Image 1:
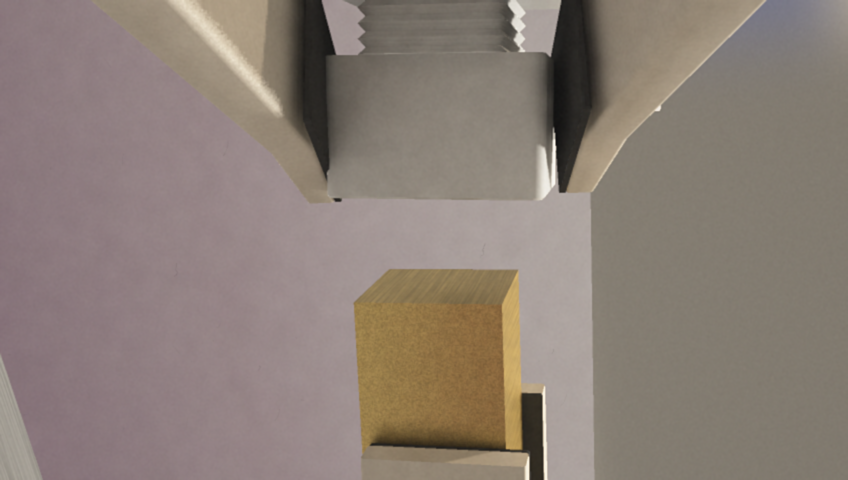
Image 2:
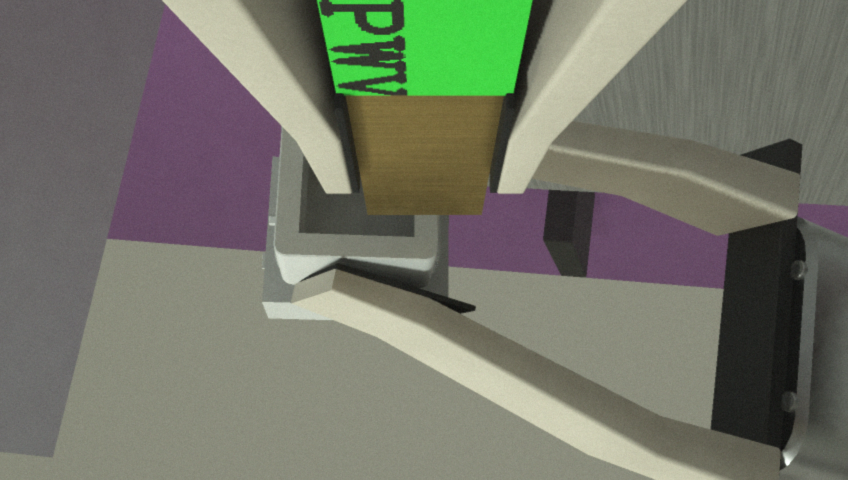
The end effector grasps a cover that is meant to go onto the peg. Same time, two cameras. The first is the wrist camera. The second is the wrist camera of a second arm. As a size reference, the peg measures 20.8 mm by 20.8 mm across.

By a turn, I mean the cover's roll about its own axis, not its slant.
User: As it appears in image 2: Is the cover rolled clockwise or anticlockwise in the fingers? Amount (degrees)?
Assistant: 10° anticlockwise
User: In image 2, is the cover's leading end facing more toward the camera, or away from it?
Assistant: toward
